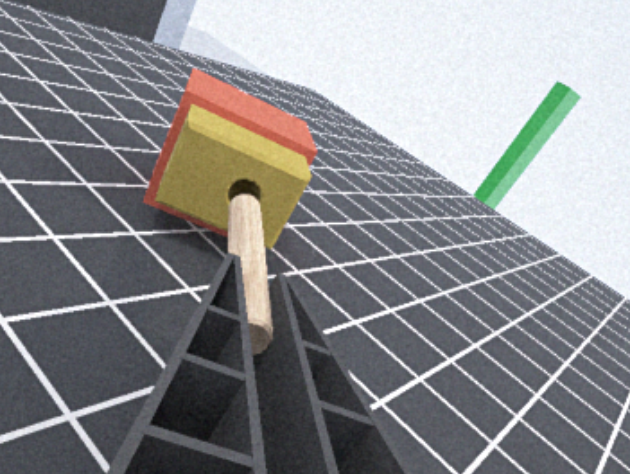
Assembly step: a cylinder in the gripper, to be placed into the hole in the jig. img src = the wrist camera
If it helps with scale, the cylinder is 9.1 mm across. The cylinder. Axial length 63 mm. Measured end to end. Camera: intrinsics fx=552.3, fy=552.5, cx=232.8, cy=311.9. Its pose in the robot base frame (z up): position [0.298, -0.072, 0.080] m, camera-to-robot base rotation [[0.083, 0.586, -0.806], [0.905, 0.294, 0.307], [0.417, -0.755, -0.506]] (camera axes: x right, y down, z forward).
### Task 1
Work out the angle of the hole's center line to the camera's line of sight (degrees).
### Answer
22 degrees
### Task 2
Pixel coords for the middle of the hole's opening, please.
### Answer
(244, 195)
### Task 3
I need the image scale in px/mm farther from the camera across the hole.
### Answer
3.1
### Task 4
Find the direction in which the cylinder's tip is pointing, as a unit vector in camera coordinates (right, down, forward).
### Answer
[0.00, -0.56, 0.83]
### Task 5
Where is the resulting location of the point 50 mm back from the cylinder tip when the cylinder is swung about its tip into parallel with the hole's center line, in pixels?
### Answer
(248, 303)
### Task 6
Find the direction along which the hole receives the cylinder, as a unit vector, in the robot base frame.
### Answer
[-1.00, 0.09, 0.00]
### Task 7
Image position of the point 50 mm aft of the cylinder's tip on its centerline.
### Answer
(248, 303)
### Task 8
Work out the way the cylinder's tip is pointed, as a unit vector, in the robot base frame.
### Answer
[-1.00, 0.09, 0.00]
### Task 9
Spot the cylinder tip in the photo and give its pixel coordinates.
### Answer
(244, 208)
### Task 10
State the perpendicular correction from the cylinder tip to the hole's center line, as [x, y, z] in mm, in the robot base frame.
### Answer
[0.0, 0.1, 0.0]
